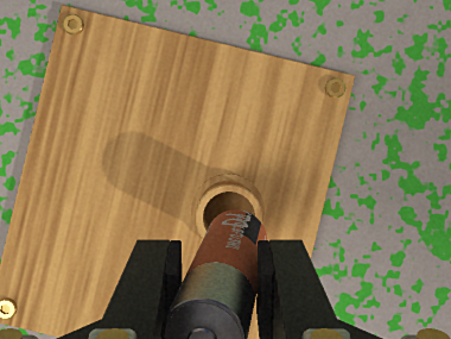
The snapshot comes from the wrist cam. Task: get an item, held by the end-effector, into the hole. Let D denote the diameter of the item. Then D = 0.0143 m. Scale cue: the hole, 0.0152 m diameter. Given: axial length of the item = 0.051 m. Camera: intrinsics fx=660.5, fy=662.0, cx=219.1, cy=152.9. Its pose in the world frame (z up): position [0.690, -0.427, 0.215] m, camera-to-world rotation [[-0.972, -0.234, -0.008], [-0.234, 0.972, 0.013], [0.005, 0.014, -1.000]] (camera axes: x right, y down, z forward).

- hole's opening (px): (229, 217)
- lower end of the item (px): (237, 238)
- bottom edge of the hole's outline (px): (229, 244)
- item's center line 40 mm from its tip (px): (211, 312)
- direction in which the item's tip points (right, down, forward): [0.14, -0.21, 0.97]

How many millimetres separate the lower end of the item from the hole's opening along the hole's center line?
Hard to tell when looking along the axis: about 23 to 43 mm. A side view would help.
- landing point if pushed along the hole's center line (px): (233, 221)

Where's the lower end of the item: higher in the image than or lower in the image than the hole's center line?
lower

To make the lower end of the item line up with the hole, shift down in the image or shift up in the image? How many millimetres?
up, 1.0 mm

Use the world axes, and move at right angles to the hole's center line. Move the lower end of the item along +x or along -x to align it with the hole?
+x

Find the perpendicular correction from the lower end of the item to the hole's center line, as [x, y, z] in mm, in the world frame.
[1.4, -0.7, 0.0]

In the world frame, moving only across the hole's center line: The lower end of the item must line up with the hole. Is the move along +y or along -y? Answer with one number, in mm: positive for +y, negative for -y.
-0.7

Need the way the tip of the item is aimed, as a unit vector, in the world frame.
[-0.09, -0.22, -0.97]

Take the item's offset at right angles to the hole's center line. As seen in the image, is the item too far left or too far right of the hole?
Too far right

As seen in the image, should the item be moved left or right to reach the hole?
Left

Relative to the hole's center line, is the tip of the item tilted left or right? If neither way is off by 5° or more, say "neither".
right

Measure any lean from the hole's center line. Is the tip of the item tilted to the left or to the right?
The tip is tilted to the right.

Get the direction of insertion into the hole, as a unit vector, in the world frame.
[0.00, 0.00, -1.00]

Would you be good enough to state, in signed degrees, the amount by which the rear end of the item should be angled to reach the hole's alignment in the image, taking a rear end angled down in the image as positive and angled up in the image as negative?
-11°
